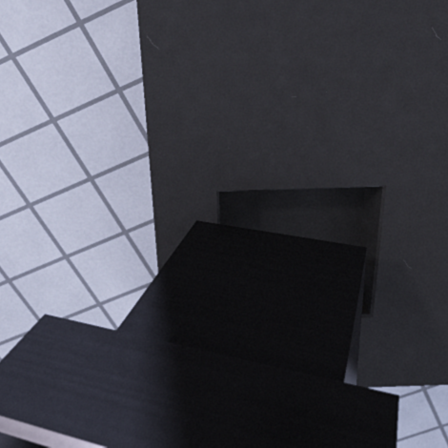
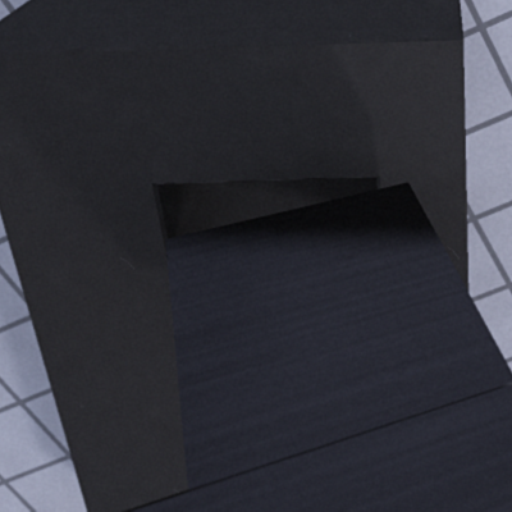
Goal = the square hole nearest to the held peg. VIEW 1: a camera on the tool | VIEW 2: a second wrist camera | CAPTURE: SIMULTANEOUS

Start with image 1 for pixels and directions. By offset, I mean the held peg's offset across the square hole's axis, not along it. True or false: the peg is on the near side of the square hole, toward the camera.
False

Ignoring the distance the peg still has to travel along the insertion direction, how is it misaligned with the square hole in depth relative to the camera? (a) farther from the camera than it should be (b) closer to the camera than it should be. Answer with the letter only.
a

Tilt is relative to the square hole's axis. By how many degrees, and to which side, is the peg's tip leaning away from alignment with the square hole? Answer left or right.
18 degrees, right

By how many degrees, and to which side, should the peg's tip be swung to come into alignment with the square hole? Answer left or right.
18 degrees, left

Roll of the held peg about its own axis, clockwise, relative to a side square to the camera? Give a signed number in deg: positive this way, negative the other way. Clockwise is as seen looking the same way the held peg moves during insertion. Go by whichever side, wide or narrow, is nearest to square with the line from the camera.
-16

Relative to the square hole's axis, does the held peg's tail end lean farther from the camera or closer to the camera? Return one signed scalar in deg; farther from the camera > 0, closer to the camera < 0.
-9

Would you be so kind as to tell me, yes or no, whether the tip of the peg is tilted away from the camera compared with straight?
Yes

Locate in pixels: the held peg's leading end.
(276, 306)

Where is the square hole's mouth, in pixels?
(298, 257)

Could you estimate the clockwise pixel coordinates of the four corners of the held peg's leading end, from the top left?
(196, 220), (366, 247), (355, 392), (199, 356)

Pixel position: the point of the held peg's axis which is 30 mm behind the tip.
(232, 424)

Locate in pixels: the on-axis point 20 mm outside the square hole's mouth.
(315, 326)

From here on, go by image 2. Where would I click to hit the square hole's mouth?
(278, 272)

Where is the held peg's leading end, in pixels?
(304, 299)

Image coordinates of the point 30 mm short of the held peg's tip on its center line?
(357, 480)

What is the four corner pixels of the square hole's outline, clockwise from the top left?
(155, 186), (376, 179), (388, 349), (189, 356)

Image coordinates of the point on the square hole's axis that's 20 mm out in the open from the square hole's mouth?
(251, 366)

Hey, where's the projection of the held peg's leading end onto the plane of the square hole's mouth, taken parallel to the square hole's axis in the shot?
(314, 253)

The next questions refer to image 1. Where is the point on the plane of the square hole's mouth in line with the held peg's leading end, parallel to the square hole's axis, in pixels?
(270, 271)

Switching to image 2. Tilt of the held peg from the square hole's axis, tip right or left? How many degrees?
Left, 20°

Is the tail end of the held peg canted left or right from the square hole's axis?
Right
